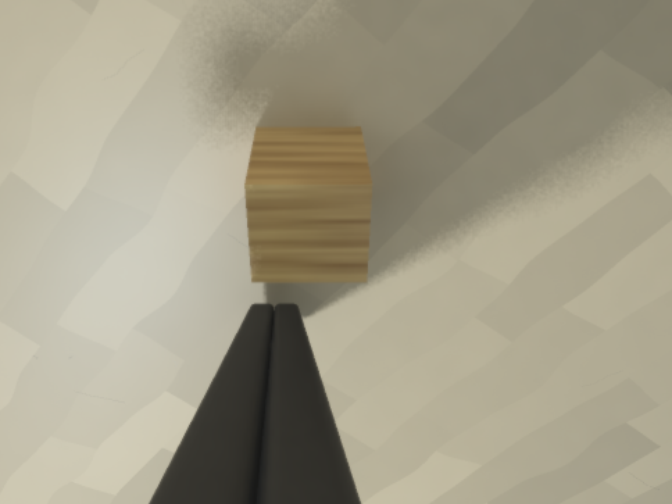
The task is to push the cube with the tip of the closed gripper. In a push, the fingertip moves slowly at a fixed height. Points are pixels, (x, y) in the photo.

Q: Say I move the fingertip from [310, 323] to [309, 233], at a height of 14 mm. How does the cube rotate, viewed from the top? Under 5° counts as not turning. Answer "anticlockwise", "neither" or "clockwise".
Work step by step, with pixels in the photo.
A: In the photo, it goes mostly up.
The center of mass is at [308, 200].
The push's line passes through the center of mass.
Pushing up, through the center of mass, slides it with almost no turn.
Answer: neither
